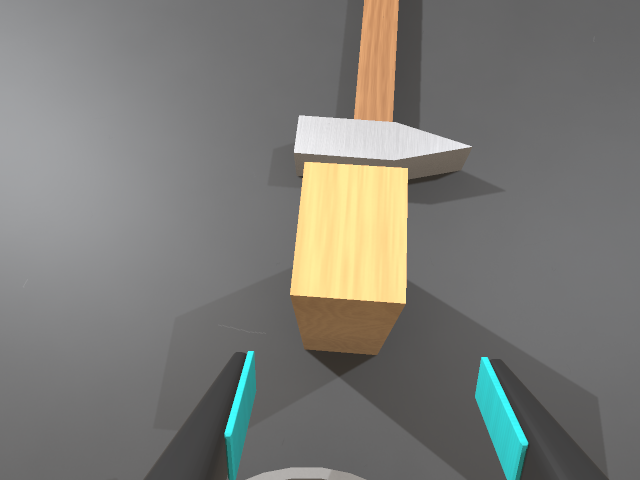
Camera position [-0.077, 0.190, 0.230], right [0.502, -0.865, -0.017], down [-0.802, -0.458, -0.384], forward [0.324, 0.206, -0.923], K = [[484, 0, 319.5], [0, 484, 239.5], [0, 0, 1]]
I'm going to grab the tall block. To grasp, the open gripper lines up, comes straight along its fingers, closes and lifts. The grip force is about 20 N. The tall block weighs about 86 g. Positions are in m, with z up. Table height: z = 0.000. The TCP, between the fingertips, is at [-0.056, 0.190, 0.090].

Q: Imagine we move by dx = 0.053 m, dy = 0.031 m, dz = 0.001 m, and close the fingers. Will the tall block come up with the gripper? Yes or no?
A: Yes

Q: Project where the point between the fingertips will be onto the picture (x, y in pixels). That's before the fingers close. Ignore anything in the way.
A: [359, 178]
